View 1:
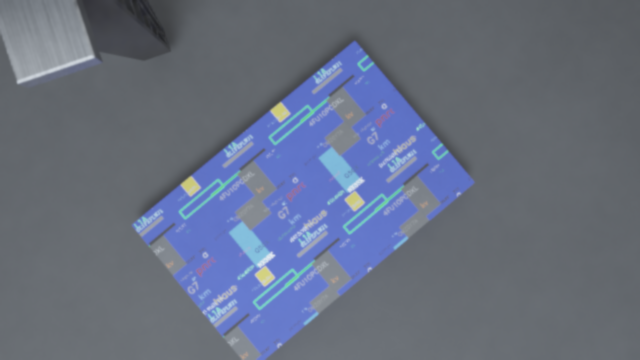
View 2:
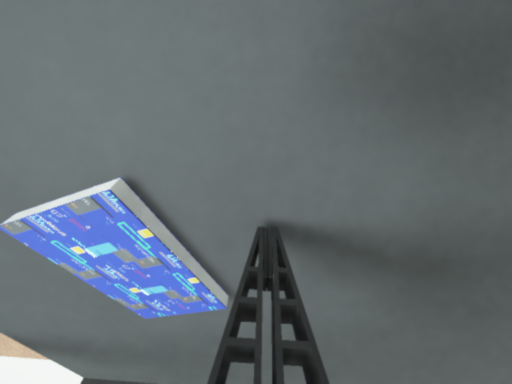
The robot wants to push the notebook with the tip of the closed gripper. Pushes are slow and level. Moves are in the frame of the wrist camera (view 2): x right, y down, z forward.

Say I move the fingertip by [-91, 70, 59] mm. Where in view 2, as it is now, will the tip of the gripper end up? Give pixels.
[161, 298]

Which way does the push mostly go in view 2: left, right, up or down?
left

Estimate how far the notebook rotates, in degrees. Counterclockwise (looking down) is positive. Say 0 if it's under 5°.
-39

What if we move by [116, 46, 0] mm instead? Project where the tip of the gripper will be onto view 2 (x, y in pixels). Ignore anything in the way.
[457, 310]

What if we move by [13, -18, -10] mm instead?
[290, 206]

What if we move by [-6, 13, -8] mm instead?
[257, 261]

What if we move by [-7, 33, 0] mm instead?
[256, 288]
